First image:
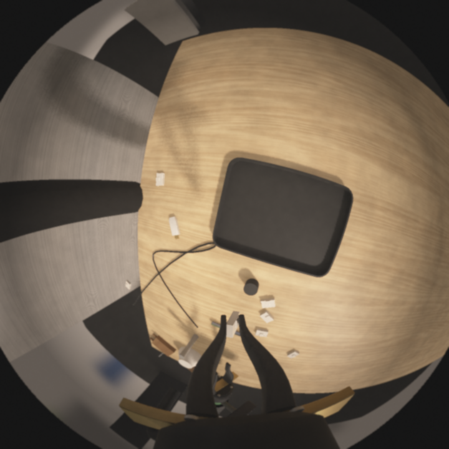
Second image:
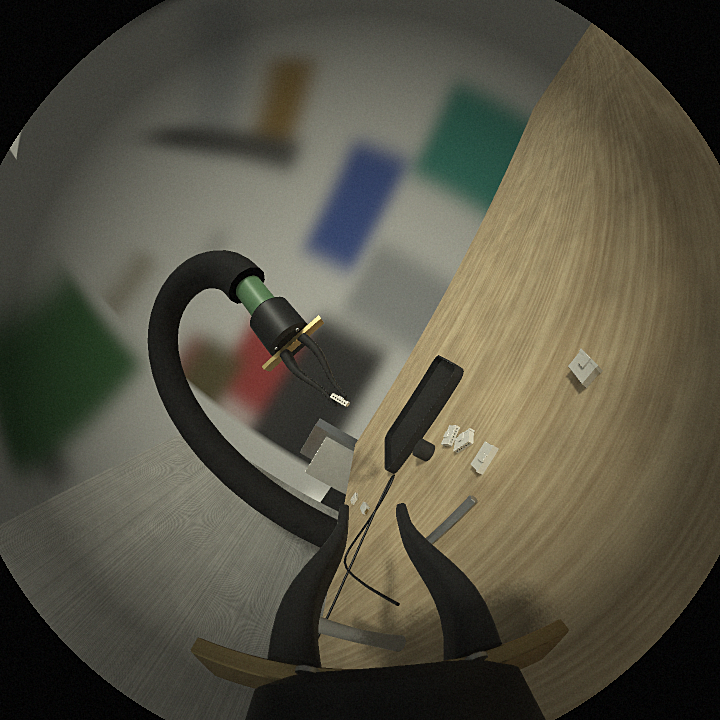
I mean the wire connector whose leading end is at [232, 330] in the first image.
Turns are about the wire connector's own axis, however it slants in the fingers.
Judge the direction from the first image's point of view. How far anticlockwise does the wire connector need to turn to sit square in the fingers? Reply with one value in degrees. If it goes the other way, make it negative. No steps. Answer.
18

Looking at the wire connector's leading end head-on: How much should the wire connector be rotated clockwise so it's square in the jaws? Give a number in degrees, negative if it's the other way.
18

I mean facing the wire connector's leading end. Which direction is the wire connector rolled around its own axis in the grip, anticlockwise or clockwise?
anticlockwise
